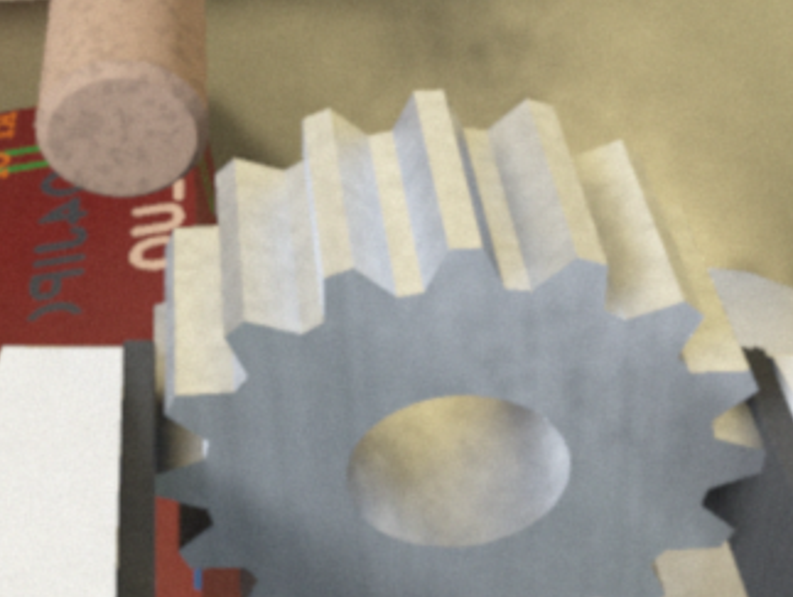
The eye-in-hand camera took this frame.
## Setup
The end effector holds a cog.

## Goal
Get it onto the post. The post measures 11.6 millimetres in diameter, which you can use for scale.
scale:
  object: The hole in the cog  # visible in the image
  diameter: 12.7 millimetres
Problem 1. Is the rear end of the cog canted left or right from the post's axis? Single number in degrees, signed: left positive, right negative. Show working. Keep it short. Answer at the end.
Leading end at (423, 303)
10 mm back along its center line: (449, 433)
If it were straight, that would be at (448, 431)
The difference has a component of 0.9 px right
At about 17.29 px/mm, that's 0.9 / 17.29 = 0.1 mm
Its rear end leans asin(0.1 / 10) = 1° that way, so its leading end points left
Answer: -1
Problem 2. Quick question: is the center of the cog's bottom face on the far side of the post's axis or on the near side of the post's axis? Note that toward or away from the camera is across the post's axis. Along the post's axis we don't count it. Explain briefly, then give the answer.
Leading end at (423, 303), post at (122, 137)
Gap along the axis ≈ 7.9 mm
Pushed straight on, it lands at (407, 218)
Its miss has a component of 98.8 px to the far side
Scale that way ≈ 11.53 px/mm
Offset = 98.8 / 11.53 = 8.6 mm
Answer: Far side
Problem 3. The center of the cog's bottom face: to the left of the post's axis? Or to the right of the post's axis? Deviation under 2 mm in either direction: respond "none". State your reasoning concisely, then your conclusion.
Leading end at (423, 303), post at (122, 137)
Gap along the axis ≈ 7.9 mm
Pushed straight on, it lands at (407, 218)
Its miss has a component of 278.0 px right
Scale that way ≈ 14.84 px/mm
Offset = 278.0 / 14.84 = 18.7 mm
Answer: Right
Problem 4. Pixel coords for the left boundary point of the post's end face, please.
(48, 142)
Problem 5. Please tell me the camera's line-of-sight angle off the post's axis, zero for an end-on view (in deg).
39°
